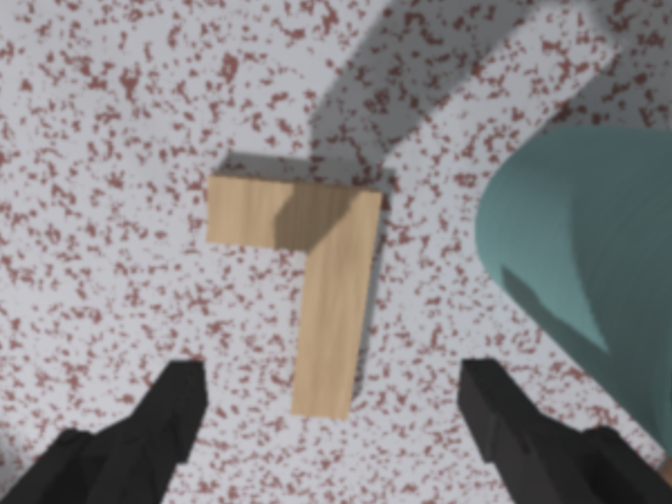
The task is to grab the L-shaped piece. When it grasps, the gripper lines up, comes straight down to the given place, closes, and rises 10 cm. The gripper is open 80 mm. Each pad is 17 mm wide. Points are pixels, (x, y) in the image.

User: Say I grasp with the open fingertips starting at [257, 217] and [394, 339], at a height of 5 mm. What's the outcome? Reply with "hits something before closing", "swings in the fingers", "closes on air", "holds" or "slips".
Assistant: hits something before closing
